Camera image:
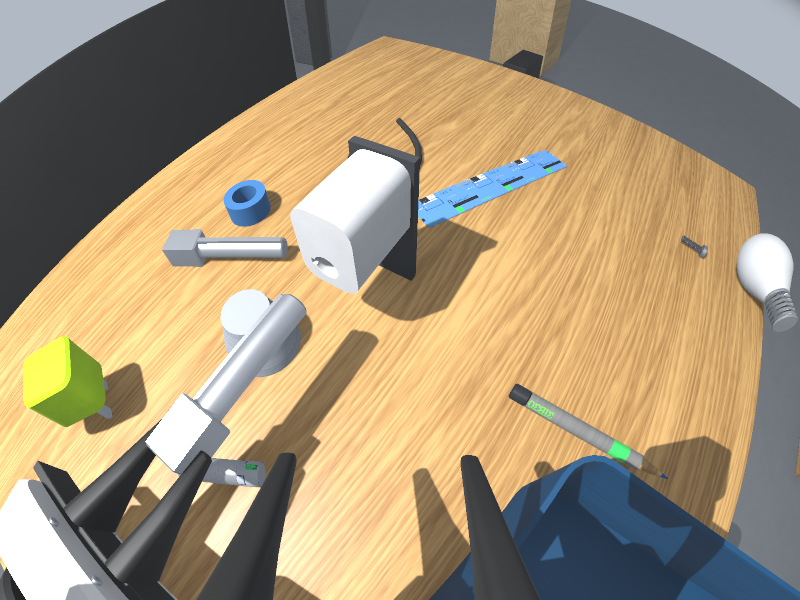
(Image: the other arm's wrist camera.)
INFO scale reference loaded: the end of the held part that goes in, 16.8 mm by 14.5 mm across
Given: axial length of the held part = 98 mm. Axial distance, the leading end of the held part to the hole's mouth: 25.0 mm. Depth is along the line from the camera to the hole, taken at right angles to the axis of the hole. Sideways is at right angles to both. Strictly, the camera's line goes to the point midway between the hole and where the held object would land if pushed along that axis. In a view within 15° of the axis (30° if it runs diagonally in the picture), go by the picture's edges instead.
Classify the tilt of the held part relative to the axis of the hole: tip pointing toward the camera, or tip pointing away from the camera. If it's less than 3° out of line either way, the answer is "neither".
neither
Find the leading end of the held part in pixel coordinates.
(296, 302)
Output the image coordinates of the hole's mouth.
(326, 267)
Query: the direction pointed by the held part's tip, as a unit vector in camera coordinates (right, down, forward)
[0.52, -0.72, 0.47]
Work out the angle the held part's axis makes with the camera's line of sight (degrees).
71.8°
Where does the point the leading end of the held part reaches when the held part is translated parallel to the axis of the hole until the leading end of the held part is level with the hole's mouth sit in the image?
(326, 267)
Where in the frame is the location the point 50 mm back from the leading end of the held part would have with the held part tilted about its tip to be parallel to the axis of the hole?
(231, 382)
